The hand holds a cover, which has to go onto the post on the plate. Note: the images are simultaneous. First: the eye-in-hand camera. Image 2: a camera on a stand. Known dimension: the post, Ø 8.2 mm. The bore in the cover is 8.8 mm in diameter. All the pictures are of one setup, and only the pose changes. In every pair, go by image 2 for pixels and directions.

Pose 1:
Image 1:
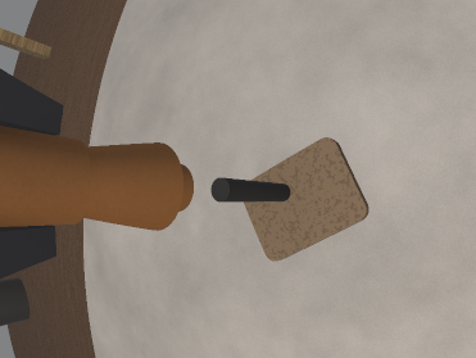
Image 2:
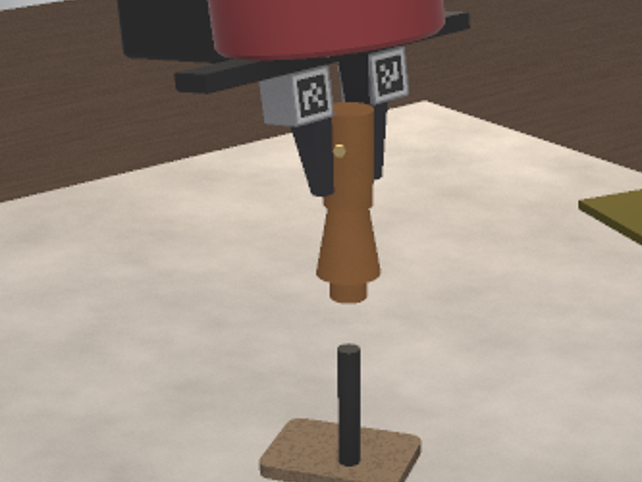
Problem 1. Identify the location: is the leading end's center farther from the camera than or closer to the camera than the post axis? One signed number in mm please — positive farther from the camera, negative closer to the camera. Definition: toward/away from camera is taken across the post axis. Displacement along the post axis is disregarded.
0

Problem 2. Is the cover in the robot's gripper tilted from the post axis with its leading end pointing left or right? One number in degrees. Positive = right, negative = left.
0.0
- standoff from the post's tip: 20 mm

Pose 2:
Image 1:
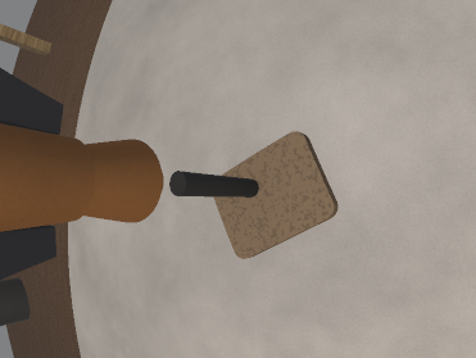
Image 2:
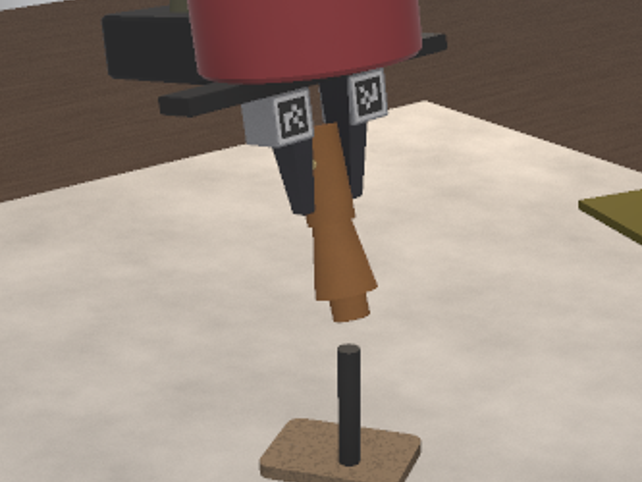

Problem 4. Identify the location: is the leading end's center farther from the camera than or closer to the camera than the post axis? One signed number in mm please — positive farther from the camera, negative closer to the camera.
-1

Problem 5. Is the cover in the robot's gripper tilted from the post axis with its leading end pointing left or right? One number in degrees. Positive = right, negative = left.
11.5
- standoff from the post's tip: 13 mm
